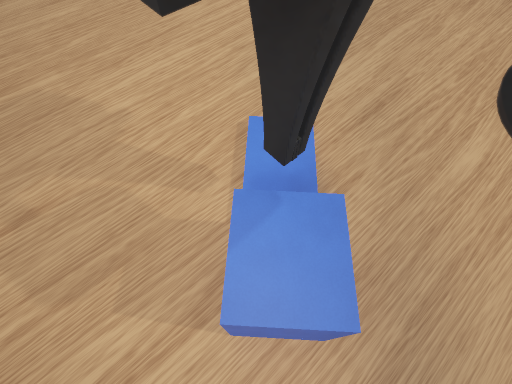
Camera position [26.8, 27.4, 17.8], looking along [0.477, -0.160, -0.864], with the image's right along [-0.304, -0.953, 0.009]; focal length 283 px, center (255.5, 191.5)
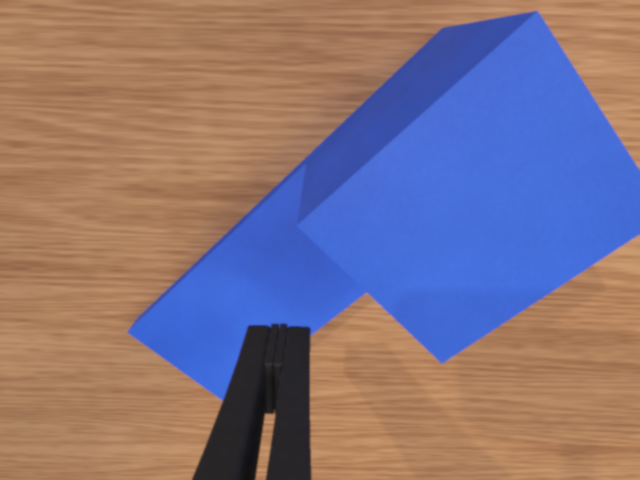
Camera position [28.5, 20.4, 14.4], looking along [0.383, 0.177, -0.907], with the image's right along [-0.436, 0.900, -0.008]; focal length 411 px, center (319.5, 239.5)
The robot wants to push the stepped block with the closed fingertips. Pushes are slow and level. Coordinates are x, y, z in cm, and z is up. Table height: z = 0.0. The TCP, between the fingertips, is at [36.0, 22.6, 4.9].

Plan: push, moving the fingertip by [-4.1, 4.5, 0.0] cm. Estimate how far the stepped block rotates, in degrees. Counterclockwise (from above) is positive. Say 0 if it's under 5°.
26

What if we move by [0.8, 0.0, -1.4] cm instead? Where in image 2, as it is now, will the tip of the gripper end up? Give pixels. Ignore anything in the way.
[273, 337]

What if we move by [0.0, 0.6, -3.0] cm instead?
[304, 297]

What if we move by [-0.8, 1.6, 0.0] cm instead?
[341, 345]

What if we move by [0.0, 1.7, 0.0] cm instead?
[333, 367]

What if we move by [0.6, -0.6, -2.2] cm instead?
[262, 309]

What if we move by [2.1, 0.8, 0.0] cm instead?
[277, 405]

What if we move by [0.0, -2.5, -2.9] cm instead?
[222, 264]
